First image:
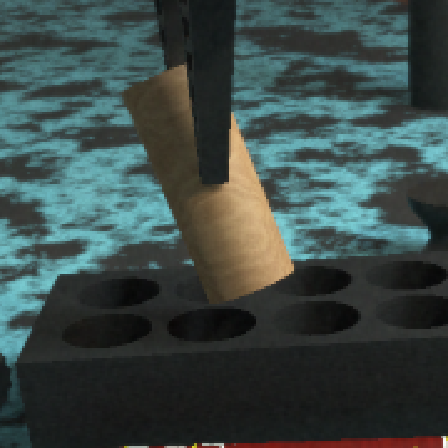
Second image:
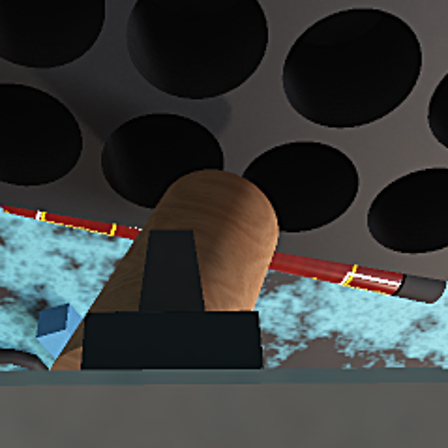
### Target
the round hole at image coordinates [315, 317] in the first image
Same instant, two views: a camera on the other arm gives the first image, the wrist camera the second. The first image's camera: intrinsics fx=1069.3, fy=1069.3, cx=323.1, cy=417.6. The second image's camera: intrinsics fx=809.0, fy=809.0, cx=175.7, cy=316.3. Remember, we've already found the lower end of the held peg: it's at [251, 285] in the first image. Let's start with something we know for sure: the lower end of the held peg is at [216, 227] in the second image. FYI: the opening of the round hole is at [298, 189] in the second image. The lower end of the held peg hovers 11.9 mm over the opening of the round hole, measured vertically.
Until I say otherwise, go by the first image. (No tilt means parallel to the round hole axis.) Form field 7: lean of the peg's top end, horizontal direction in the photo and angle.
Left, 18.0°
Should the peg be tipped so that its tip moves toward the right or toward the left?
Its tip should move toward the left.
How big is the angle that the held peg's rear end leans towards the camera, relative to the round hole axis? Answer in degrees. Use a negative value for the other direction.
-12.0
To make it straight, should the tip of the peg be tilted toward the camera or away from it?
The tip should be tilted 12.0° away from the camera.
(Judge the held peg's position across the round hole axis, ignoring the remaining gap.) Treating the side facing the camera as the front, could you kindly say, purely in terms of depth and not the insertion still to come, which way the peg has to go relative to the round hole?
Toward the back
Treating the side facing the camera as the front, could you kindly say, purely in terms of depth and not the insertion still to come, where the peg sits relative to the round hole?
In front of it
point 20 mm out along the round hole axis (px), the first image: [312, 249]
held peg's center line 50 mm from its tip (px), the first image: [178, 107]
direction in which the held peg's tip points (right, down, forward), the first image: [0.36, 0.89, 0.27]
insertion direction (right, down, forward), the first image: [0.04, 0.88, 0.47]
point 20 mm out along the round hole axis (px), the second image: [306, 258]
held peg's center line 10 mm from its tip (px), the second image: [204, 251]
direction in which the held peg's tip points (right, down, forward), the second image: [0.27, -0.55, 0.79]
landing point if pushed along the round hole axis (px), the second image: [215, 187]
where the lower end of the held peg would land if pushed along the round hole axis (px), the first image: [255, 325]
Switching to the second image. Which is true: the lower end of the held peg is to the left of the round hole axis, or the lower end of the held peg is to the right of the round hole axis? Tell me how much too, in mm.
left, 17.1 mm
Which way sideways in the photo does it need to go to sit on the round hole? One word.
right
